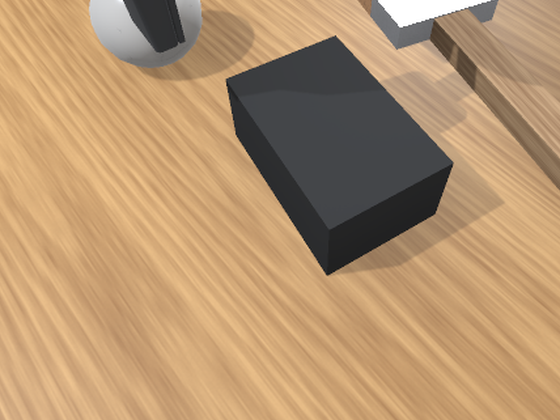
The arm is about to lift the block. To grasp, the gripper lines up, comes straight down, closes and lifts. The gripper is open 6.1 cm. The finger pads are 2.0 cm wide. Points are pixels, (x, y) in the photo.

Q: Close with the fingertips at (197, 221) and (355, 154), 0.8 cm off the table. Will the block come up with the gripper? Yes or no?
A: No
